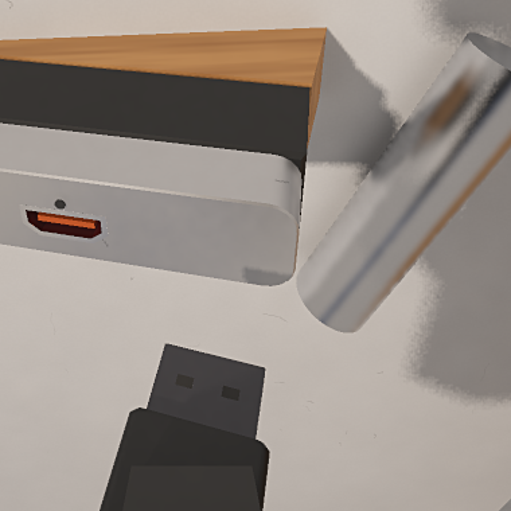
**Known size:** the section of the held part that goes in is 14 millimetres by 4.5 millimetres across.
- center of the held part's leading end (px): x=214, y=361
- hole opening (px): x=64, y=225
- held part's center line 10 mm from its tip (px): x=197, y=443
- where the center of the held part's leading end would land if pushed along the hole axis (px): x=235, y=241
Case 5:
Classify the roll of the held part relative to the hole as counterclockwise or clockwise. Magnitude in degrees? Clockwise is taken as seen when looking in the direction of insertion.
clockwise, 1°
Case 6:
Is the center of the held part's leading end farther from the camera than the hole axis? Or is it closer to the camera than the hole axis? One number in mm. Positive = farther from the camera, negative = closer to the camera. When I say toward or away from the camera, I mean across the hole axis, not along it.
-11.5
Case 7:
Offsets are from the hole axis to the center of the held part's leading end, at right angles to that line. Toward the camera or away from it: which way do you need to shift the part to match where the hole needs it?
Away
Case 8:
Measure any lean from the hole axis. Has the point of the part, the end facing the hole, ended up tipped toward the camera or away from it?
Toward the camera
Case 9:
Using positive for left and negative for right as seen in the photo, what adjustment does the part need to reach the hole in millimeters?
+29.8 mm
